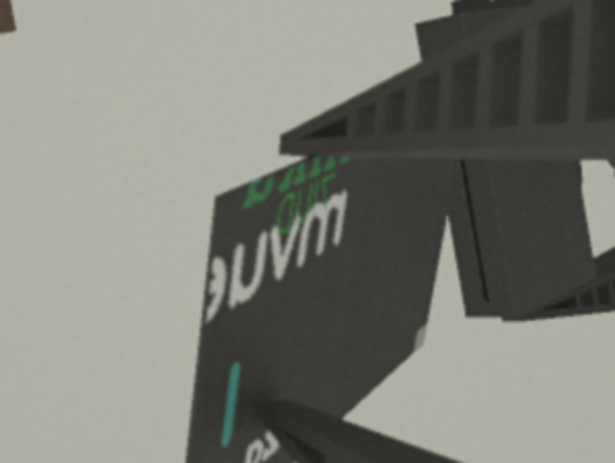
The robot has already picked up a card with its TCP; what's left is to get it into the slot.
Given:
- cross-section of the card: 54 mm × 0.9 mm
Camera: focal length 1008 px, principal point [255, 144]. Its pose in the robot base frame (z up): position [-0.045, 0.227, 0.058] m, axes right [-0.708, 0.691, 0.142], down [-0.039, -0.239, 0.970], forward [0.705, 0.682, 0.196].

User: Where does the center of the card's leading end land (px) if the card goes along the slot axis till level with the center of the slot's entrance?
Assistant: [512, 197]
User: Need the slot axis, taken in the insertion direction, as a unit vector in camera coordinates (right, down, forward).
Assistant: [0.70, -0.15, 0.70]
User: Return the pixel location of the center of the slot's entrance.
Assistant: [465, 182]
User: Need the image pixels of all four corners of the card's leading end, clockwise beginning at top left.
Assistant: [465, 96], [470, 97], [425, 337], [421, 336]
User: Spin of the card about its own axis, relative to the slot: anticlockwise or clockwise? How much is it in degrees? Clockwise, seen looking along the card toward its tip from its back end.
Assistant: 23 degrees clockwise
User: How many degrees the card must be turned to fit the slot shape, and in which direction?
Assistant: 23° counterclockwise
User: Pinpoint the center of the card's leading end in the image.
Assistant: [444, 221]
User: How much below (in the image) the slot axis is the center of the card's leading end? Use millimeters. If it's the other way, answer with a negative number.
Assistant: +6.3
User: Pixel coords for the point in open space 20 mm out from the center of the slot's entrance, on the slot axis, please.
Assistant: [412, 199]
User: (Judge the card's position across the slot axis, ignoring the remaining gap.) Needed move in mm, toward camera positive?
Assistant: -10.1 mm
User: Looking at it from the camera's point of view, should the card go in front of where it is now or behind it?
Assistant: behind
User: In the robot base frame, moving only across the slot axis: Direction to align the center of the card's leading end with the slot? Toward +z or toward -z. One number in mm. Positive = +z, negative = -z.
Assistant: -2.5
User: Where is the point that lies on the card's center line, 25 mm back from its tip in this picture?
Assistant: [392, 257]
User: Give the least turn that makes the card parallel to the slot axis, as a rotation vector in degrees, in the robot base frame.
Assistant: [2, -1, 13]
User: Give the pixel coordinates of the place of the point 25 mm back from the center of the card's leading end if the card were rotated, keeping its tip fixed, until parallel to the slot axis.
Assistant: [366, 249]
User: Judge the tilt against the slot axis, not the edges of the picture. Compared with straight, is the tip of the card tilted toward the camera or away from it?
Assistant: The tip is tilted 11° away from the camera.
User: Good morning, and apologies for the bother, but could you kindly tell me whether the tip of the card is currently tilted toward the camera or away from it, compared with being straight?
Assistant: Away
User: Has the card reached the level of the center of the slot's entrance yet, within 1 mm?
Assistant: No
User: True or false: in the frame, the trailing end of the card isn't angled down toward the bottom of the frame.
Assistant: False
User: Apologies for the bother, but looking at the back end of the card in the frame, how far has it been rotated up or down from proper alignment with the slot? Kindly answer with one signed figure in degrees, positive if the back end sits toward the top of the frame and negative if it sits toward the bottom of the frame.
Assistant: -6°
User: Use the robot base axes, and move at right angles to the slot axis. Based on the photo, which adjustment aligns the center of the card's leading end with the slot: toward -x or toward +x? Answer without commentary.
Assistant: +x
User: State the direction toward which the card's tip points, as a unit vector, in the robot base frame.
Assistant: [0.22, 0.97, 0.05]
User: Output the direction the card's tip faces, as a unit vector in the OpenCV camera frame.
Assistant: [0.53, -0.19, 0.83]
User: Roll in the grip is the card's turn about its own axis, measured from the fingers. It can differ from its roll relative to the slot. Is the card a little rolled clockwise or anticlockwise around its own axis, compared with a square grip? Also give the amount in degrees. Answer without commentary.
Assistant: 13 degrees clockwise
